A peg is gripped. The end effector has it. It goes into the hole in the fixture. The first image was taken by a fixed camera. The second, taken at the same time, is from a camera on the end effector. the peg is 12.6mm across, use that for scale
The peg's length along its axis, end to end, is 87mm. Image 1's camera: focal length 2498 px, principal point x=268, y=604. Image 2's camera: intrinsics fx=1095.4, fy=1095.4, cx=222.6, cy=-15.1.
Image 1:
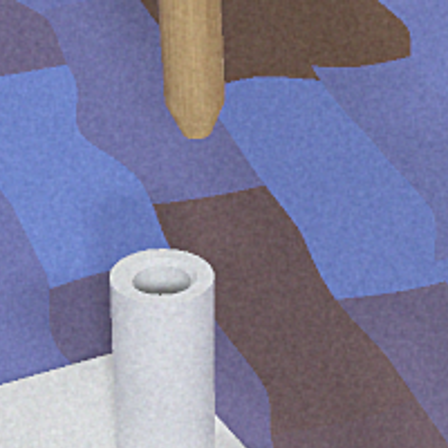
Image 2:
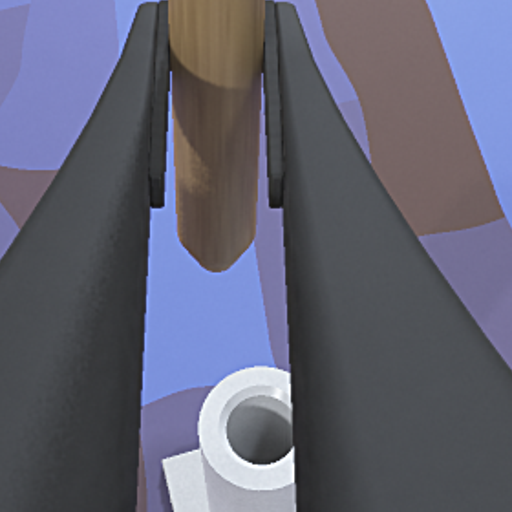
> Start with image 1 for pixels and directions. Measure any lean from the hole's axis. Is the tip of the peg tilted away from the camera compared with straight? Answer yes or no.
yes

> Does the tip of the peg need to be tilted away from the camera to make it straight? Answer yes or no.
no

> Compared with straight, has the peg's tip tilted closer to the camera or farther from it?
Farther from the camera.

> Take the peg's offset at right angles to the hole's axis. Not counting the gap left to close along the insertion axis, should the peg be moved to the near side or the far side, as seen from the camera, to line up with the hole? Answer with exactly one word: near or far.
far

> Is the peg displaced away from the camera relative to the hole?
No

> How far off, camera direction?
8.3 mm too close to the camera.

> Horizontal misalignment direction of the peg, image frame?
right

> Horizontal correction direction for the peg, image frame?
left

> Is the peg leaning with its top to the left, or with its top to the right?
Top to the left

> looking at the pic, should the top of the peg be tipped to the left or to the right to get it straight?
right

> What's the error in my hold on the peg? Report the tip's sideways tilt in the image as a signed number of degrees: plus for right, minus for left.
3°
